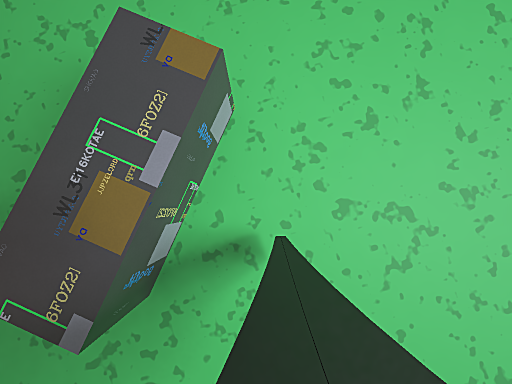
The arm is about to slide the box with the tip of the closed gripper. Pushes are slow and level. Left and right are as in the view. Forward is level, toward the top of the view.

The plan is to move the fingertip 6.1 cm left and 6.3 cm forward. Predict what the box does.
It slides, and turns counterclockwise by about 20° (seen from above).

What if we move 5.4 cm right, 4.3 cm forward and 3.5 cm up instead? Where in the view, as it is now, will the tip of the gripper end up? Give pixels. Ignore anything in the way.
(429, 153)

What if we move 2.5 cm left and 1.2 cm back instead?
(234, 271)
